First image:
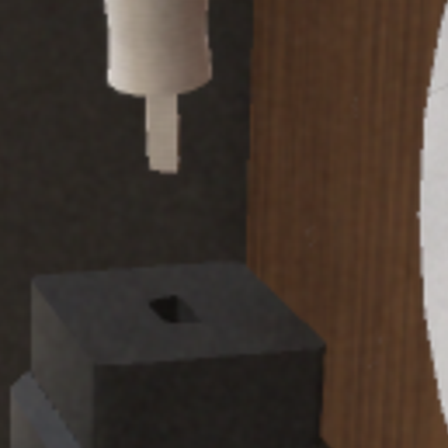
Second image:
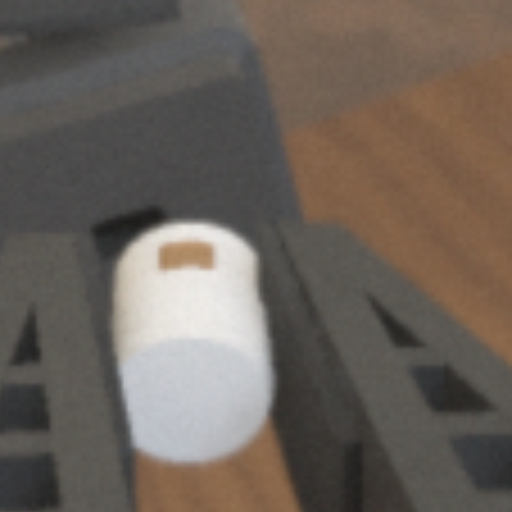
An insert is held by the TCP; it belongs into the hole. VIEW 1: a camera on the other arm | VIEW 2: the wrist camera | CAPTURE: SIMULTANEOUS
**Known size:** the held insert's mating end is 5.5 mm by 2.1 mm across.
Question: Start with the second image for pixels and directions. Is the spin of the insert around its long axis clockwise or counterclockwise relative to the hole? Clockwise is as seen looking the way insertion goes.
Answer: Clockwise

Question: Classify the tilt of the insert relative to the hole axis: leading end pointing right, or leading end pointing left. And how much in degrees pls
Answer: 3° right

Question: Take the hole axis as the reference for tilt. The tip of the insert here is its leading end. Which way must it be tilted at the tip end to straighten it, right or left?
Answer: left

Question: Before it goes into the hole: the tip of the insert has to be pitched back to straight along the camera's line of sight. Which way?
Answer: Toward the lens

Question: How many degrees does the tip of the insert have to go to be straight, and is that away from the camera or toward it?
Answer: 5°, toward the camera
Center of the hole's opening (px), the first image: (172, 310)
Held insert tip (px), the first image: (163, 161)
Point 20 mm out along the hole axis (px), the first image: (180, 21)
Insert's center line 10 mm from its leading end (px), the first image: (157, 18)
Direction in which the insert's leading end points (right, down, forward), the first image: [0.08, 0.88, 0.47]
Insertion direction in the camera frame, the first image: [0.01, 0.91, 0.41]
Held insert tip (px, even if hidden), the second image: (189, 261)
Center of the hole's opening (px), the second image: (130, 233)
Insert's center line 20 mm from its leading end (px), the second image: (188, 336)
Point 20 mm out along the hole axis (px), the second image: (147, 324)
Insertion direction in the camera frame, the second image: [0.01, -0.29, 0.96]
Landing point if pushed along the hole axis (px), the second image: (178, 219)
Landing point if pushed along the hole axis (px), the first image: (160, 295)

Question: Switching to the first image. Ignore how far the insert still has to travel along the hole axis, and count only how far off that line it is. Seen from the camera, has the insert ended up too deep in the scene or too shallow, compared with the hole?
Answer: Too deep

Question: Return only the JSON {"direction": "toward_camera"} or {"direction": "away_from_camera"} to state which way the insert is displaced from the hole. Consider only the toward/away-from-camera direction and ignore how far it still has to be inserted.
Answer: {"direction": "away_from_camera"}
